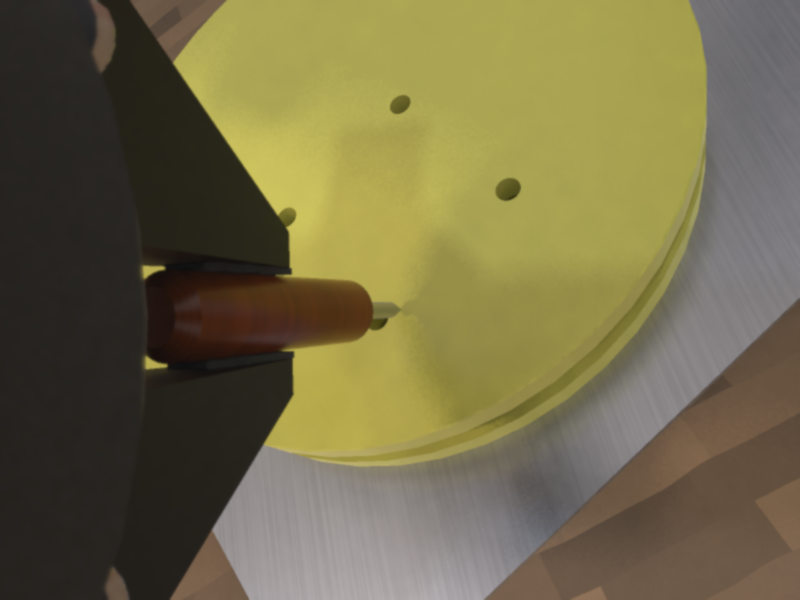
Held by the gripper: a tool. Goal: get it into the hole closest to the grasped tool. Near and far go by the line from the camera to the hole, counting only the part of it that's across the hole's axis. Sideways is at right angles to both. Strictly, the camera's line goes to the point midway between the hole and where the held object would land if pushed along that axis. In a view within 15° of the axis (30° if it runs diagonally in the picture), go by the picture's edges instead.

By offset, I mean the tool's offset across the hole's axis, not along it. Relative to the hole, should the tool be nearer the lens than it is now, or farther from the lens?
Farther
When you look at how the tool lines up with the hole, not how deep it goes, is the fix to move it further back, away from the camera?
Yes
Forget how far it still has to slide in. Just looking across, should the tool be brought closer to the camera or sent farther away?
farther away
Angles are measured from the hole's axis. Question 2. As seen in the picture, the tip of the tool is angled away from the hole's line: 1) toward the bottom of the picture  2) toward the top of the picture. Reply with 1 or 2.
2
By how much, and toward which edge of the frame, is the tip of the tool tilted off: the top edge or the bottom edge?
17° toward the top edge
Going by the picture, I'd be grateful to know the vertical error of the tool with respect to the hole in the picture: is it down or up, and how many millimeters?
Up, 4.5 mm
